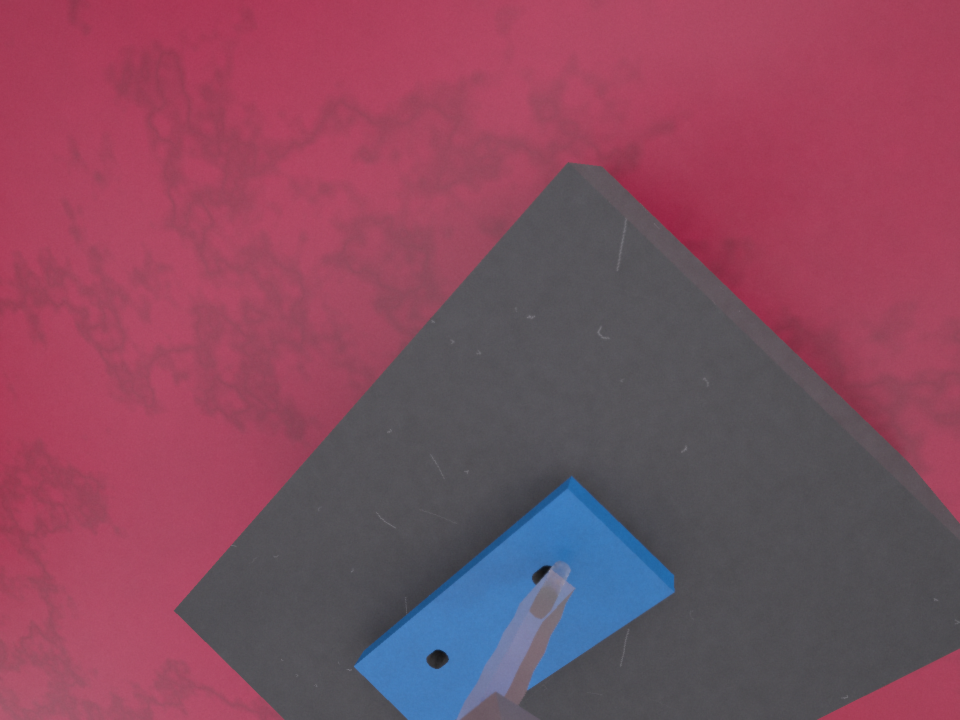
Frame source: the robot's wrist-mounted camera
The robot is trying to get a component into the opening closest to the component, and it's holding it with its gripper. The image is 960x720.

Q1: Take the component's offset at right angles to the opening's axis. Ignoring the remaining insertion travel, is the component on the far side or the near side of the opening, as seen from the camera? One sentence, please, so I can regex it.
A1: It is on the near side.
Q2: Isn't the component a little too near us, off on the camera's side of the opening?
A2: Yes
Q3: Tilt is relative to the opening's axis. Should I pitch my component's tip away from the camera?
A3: Yes.
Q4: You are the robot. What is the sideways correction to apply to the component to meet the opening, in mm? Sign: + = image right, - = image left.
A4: -2.2 mm
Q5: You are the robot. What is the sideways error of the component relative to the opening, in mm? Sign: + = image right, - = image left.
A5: +2.2 mm
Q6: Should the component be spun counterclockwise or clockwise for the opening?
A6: Clockwise
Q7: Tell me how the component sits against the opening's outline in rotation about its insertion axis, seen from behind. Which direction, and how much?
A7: Counterclockwise, 12 degrees
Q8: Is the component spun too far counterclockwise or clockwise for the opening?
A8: Counterclockwise
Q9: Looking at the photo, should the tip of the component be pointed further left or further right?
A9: It should be pointed further left.
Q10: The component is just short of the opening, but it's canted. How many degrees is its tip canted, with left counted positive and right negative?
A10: -9°
